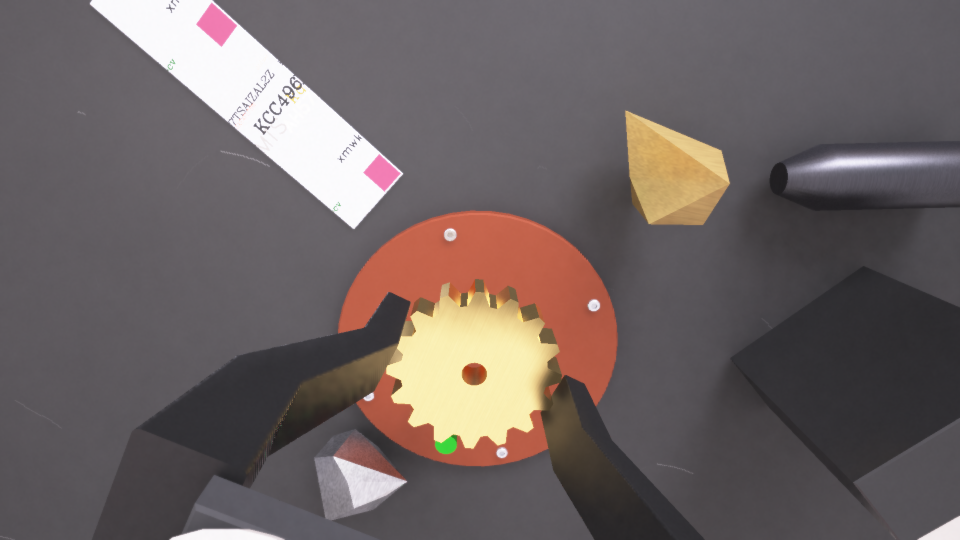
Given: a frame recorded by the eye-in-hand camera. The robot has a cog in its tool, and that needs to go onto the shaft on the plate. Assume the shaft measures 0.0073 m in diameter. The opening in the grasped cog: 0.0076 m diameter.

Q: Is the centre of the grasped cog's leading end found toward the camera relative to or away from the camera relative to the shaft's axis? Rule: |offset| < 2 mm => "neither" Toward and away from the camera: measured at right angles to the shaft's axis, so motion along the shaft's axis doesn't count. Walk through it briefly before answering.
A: Leading end at [474, 356], shaft at [445, 444]
Gap along the axis ≈ 2.6 mm
Pushed straight on, it lands at [474, 353]
Its miss has a component of 92.7 px toward the camera
Scale that way ≈ 2.66 px/mm
Offset = 92.7 / 2.66 = 34.8 mm
Final answer: Toward
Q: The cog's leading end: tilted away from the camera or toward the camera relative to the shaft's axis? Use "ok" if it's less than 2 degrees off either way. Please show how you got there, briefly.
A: If it were straight, the cog would be seen about 28° from end-on
It's seen about 28° from end-on
Its back end leans 28 - 28 = 0°
Final answer: ok
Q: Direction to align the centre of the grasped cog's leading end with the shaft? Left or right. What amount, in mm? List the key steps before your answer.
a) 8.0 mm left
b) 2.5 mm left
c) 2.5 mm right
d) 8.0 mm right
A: Leading end at [474, 356], shaft at [445, 444]
Gap along the axis ≈ 2.6 mm
Pushed straight on, it lands at [474, 353]
Its miss has a component of 24.5 px right
Scale that way ≈ 3.05 px/mm
Offset = 24.5 / 3.05 = 8.0 mm
Final answer: a
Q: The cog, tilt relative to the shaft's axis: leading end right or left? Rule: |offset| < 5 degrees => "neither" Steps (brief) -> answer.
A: Leading end at [474, 356]
10 mm back along its center line: [474, 372]
If it were straight, that would be at [474, 372]
The difference has a component of 0.0 px right
At about 3.38 px/mm, that's 0.0 / 3.38 = 0.0 mm
Its back end leans asin(0.0 / 10) = 0° that way
Final answer: neither
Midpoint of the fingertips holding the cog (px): [478, 359]
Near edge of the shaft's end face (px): [446, 435]
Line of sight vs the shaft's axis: 37 degrees
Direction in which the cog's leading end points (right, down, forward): [-0.01, -0.31, 0.95]
